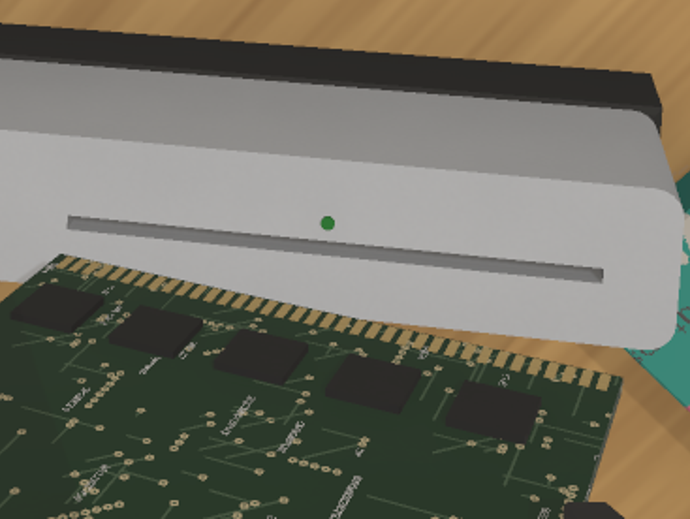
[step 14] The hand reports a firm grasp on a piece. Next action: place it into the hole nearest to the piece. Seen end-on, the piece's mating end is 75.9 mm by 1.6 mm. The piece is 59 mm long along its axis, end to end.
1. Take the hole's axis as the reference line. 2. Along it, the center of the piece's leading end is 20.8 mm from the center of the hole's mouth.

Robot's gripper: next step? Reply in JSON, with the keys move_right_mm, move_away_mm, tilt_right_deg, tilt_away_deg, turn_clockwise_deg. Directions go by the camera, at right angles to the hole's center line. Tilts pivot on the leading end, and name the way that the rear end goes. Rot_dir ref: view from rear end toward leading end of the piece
{"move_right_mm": -0.8, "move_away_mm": 1.5, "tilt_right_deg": 14, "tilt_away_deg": -2, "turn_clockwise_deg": 1}
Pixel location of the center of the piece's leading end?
(318, 315)
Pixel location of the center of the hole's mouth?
(327, 248)
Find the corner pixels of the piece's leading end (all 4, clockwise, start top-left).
(71, 255), (609, 373), (608, 385), (71, 266)
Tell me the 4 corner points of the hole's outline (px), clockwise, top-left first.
(74, 216), (595, 267), (594, 282), (74, 230)
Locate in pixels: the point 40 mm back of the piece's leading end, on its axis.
(180, 495)
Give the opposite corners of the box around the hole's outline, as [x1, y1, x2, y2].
[74, 216, 595, 282]
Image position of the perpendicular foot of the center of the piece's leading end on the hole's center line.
(310, 324)
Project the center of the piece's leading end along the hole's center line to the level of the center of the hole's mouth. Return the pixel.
(334, 240)
